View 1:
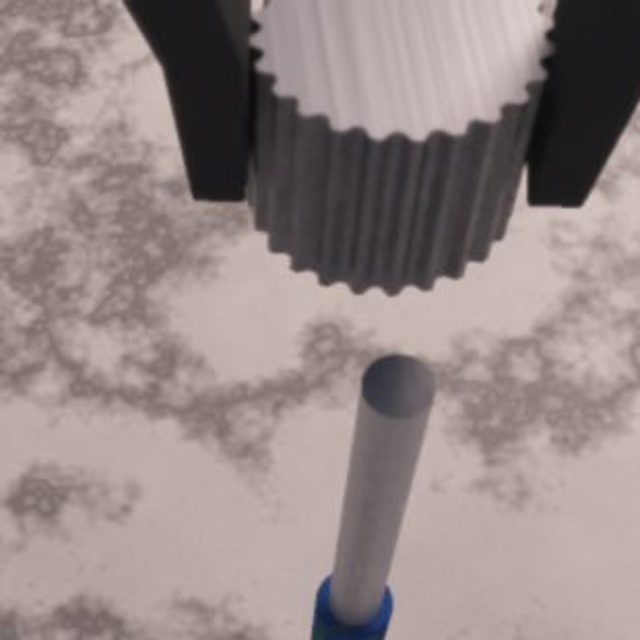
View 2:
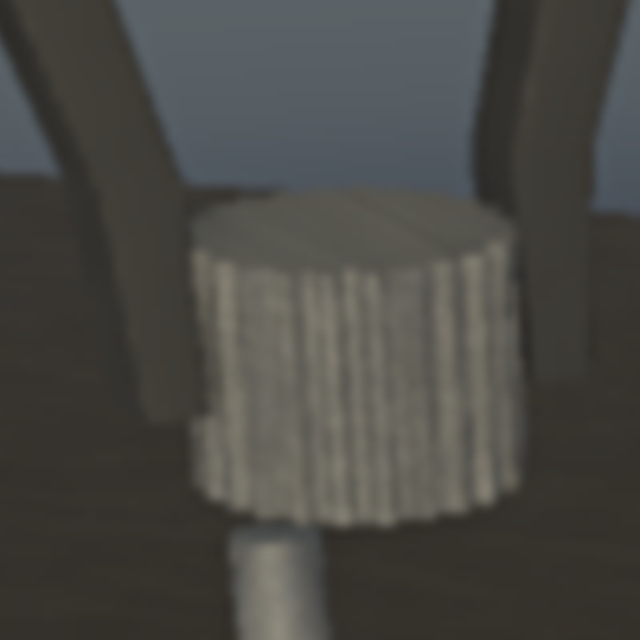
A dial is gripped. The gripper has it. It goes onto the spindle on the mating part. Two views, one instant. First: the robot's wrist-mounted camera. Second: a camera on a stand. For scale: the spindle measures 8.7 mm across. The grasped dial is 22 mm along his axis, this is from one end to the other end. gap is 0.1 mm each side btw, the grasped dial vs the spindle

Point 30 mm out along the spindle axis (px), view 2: (243, 202)
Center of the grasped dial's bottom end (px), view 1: (379, 195)
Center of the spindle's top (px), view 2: (274, 533)
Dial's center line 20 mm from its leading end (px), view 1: (399, 45)
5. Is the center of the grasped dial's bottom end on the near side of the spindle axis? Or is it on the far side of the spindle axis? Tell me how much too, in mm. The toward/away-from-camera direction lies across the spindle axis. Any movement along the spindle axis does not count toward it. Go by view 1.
Far side, 19.4 mm
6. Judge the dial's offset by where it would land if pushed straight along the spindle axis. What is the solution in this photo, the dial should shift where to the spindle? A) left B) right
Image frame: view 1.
B
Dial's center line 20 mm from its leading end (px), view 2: (347, 248)
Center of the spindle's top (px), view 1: (398, 386)
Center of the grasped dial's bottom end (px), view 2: (361, 473)
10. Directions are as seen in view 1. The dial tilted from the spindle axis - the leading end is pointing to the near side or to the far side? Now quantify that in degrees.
Near side, 6 degrees
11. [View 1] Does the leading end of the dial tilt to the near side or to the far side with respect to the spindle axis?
Near side
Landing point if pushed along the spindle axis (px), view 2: (369, 568)
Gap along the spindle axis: 8.5 mm
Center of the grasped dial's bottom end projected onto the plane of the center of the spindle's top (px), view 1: (372, 242)
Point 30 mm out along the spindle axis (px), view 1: (433, 216)
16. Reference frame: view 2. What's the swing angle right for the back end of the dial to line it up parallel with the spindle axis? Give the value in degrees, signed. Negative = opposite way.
-1
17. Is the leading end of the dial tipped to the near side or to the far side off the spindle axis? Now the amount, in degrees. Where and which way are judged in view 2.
Far side, 6 degrees
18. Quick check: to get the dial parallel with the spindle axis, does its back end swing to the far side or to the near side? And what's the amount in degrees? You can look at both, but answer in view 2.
Far side, 6 degrees
